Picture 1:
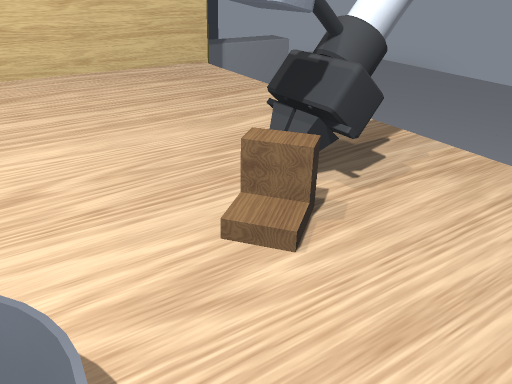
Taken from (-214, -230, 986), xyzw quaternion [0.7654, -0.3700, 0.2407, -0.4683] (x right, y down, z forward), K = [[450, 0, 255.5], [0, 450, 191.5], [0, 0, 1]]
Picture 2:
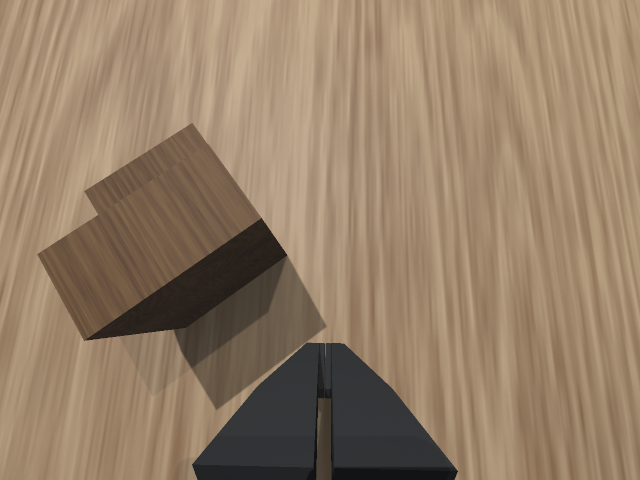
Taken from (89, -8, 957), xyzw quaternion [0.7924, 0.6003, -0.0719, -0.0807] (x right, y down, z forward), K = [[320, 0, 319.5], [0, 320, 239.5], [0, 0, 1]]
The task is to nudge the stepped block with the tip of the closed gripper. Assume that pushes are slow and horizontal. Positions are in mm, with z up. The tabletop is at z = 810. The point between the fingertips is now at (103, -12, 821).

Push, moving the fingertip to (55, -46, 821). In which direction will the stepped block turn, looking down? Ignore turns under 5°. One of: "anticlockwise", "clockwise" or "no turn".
no turn

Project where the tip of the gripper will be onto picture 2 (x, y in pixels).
(218, 255)
